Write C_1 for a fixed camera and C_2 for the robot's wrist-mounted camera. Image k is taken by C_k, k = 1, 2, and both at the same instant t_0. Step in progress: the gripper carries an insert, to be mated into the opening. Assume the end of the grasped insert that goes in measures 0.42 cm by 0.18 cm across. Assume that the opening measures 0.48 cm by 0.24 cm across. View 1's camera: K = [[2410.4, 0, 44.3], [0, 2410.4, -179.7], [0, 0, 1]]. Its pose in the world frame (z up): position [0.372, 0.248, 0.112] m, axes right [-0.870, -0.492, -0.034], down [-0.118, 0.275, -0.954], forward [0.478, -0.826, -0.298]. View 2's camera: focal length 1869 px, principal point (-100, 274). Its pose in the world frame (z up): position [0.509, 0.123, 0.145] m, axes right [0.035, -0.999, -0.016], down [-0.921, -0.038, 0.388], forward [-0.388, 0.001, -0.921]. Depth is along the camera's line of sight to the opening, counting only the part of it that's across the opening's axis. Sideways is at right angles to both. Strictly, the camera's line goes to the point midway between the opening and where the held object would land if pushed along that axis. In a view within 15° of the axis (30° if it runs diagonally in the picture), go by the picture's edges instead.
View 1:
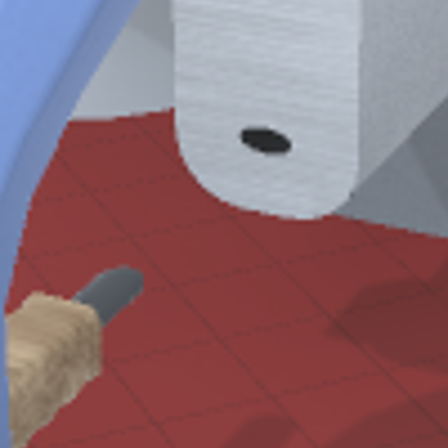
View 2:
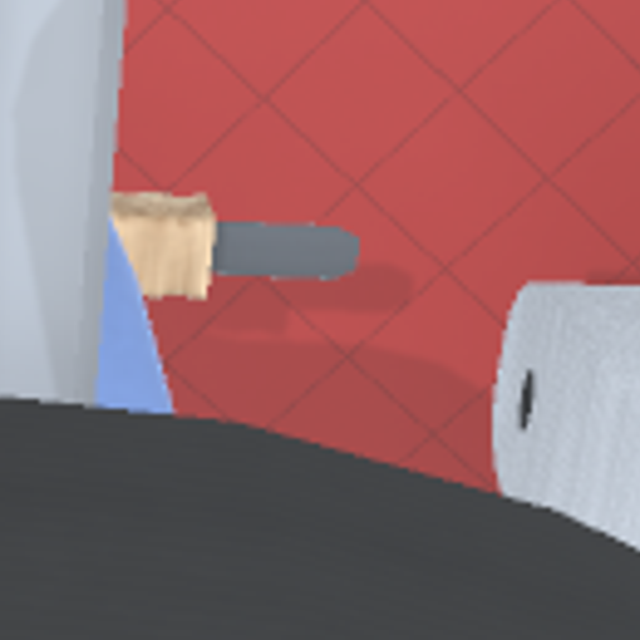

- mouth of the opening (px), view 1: (265, 140)
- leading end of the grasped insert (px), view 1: (130, 273)
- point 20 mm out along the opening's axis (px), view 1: (158, 240)
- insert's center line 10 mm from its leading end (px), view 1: (71, 328)
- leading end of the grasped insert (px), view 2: (356, 254)
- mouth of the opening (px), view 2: (526, 401)
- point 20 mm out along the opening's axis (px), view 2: (246, 390)
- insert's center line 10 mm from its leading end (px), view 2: (222, 247)
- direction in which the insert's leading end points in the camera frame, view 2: [1.00, 0.05, 0.00]
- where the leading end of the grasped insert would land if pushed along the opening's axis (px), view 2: (508, 260)
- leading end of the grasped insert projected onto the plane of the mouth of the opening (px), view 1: (190, 217)
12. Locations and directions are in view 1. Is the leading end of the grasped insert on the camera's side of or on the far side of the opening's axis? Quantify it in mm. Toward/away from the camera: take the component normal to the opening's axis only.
11 mm to the far side
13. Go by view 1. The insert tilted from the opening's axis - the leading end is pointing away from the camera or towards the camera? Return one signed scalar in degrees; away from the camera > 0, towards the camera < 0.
-1
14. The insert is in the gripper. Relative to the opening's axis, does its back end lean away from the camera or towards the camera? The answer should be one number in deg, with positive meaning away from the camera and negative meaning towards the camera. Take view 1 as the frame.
1
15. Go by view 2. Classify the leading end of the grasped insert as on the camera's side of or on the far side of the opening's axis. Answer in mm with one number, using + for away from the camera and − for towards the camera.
5
